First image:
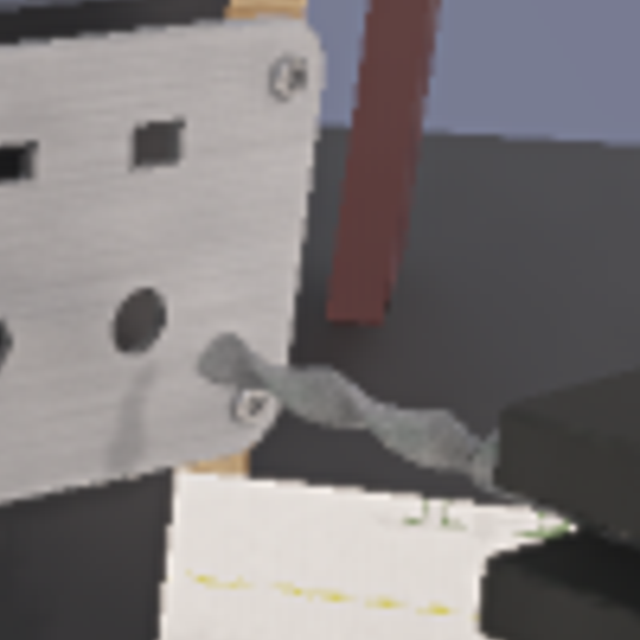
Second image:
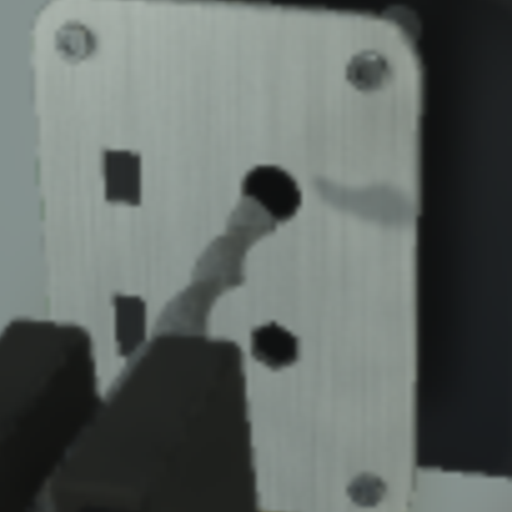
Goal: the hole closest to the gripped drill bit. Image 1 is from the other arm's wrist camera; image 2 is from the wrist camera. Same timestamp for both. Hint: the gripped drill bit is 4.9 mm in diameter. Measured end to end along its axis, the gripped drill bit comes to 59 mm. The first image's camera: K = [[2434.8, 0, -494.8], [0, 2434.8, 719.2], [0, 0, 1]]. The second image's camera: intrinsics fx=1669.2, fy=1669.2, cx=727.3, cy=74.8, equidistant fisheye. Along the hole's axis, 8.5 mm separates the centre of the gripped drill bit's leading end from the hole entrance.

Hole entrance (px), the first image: (139, 322)
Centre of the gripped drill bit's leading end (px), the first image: (211, 353)
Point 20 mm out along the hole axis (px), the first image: (290, 374)
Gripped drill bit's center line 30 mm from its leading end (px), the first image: (465, 450)
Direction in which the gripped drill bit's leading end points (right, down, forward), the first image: [-0.48, -0.39, 0.78]
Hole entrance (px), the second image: (270, 194)
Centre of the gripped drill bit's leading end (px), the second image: (258, 214)
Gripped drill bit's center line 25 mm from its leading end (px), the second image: (186, 323)
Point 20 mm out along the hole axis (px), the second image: (213, 275)
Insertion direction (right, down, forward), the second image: [0.03, -0.32, 0.95]
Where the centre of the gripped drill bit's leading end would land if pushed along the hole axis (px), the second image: (281, 182)
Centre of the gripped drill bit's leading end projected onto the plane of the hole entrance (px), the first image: (150, 332)
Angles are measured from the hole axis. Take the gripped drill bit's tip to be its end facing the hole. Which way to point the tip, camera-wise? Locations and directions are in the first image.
Away from the camera.
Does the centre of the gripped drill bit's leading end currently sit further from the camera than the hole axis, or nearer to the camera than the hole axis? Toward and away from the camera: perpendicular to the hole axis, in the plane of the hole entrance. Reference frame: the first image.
Further
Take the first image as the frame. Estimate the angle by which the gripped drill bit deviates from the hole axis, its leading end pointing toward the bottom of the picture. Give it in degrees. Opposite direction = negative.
-1
